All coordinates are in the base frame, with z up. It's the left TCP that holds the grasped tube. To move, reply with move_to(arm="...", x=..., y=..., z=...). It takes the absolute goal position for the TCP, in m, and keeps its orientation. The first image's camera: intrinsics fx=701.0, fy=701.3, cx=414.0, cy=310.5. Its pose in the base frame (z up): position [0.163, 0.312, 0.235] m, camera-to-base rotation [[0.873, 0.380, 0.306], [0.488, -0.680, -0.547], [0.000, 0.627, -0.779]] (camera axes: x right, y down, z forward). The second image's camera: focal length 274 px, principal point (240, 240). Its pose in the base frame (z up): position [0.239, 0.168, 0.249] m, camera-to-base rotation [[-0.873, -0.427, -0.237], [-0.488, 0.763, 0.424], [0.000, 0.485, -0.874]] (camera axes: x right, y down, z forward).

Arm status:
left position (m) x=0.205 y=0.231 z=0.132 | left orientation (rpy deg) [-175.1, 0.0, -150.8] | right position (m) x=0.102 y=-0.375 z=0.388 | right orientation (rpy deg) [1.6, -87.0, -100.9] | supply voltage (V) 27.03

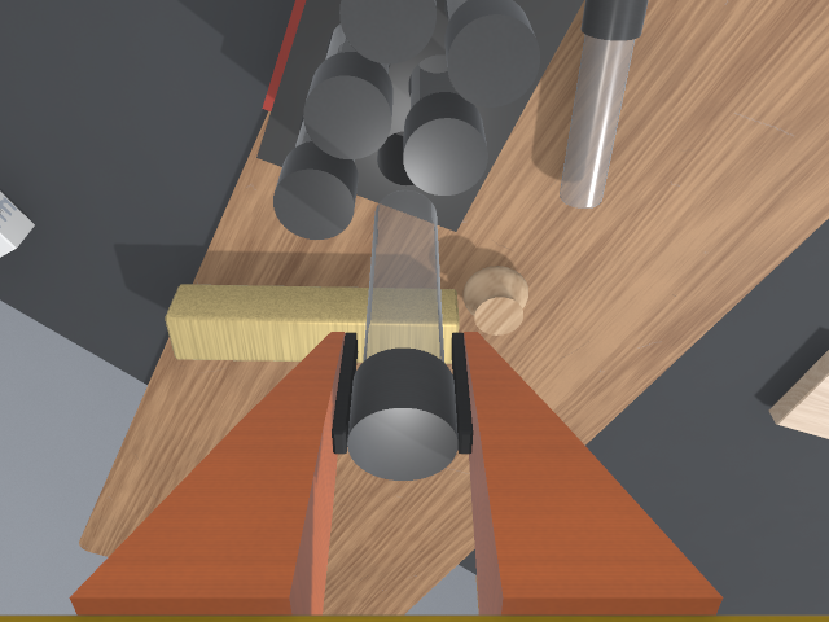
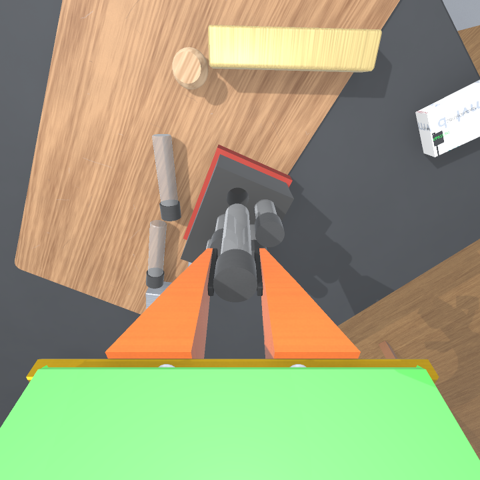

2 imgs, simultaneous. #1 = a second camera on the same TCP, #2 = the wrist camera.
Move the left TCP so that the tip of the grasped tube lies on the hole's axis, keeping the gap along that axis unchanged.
move_to(arm="left", x=0.205, y=0.231, z=0.132)
